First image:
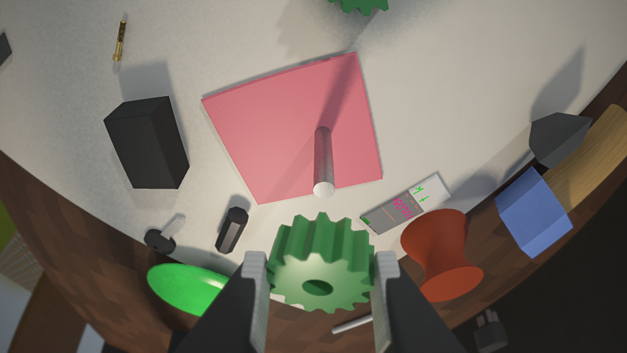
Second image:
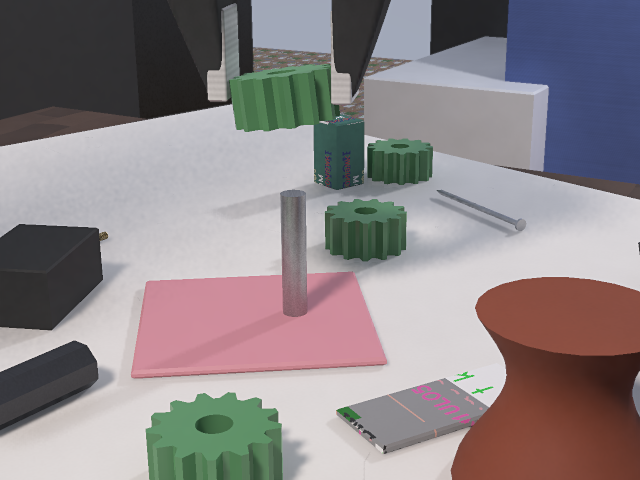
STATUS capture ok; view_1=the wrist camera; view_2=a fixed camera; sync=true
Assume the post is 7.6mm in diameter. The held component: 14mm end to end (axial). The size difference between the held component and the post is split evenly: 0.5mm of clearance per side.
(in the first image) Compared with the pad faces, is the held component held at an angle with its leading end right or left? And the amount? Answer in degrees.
right, 7°

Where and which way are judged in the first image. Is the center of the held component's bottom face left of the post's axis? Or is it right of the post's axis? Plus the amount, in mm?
left, 0.4 mm

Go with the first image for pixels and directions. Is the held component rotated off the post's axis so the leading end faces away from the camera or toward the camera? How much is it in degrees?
away, 4°

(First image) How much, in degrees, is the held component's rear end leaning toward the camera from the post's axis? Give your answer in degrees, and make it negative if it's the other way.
4

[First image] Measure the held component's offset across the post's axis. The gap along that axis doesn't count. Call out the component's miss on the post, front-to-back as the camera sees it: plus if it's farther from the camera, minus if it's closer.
+3.3 mm

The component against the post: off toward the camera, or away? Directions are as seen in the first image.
away

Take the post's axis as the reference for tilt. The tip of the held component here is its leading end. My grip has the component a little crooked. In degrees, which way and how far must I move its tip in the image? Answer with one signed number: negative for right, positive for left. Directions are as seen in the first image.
7°

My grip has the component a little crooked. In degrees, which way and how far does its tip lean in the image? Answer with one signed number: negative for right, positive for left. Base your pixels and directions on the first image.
-7°
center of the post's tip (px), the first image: (324, 190)
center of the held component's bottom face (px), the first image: (323, 248)
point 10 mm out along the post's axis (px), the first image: (324, 211)
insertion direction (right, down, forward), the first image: [0.01, -0.63, 0.77]
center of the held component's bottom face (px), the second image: (288, 121)
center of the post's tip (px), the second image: (292, 193)
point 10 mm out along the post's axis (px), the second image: (292, 160)
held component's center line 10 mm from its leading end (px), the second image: (283, 86)
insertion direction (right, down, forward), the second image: [0.01, 0.94, 0.33]
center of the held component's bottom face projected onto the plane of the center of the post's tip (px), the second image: (289, 196)
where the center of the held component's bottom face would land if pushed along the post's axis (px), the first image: (323, 197)

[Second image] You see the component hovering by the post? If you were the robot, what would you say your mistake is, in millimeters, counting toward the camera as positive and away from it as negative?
+3.2 mm
